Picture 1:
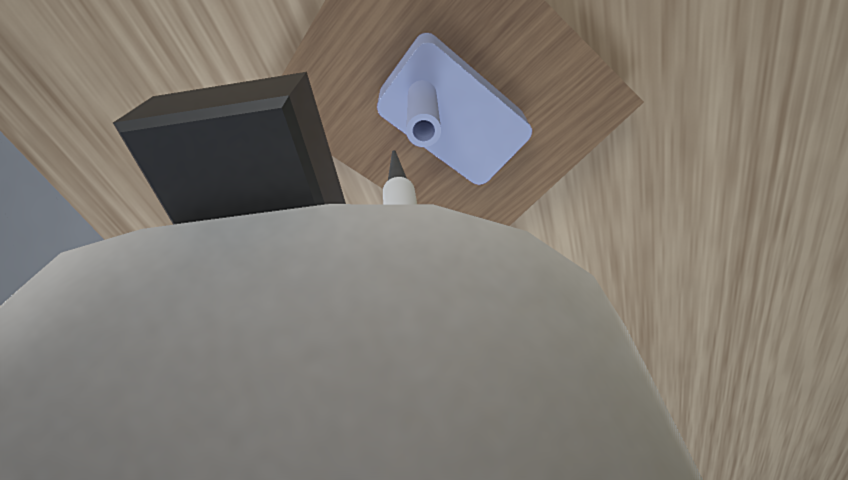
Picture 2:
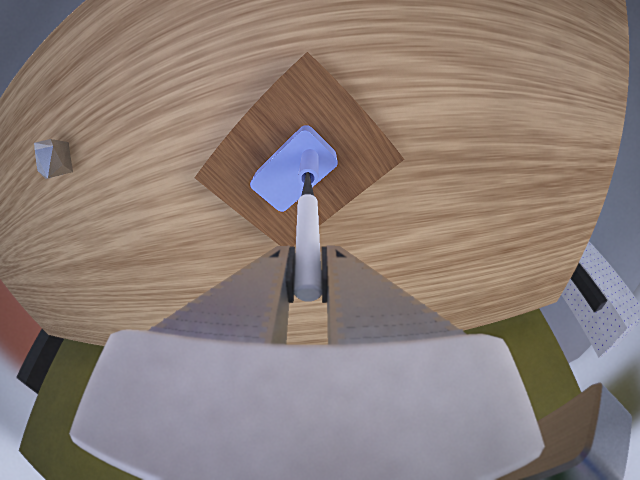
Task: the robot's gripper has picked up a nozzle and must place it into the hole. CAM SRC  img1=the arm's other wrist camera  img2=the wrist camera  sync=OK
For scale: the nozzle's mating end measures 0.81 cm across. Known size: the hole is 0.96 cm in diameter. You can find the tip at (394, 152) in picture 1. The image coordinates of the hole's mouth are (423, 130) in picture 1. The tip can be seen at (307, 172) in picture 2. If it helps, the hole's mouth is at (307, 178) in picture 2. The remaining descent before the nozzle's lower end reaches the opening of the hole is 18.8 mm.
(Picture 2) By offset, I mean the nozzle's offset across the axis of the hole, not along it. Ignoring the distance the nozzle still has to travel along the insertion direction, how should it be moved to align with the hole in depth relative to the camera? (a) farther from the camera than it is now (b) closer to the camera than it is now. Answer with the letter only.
a
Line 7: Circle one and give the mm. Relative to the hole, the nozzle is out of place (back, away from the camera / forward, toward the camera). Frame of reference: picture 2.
Forward, toward the camera, 12.0 mm
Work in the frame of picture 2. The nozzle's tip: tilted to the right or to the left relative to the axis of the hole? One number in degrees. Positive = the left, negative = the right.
+3
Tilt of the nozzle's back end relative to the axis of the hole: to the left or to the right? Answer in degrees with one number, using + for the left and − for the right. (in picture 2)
-3
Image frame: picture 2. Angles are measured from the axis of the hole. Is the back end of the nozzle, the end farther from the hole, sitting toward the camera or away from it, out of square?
Away from it
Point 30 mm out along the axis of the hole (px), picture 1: (425, 162)
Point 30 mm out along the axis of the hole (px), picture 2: (306, 197)
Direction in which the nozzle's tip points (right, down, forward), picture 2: [-0.04, -0.67, 0.74]
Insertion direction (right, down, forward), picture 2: [0.00, -0.60, 0.80]
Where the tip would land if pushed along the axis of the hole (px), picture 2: (308, 162)
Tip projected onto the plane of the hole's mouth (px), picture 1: (395, 133)
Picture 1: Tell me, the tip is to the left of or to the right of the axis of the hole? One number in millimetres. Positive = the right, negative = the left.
-11.9
